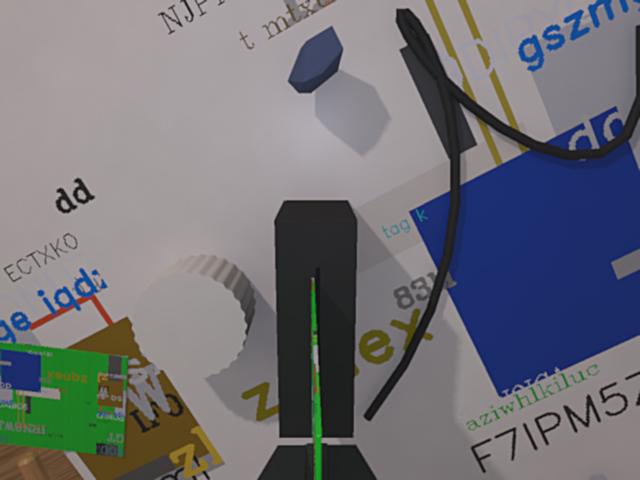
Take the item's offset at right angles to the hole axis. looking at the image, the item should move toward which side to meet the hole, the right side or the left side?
the right side

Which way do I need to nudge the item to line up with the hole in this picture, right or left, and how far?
Right, 2 mm

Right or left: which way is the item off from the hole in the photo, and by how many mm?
Left, 2 mm

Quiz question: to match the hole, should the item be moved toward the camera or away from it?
Toward it
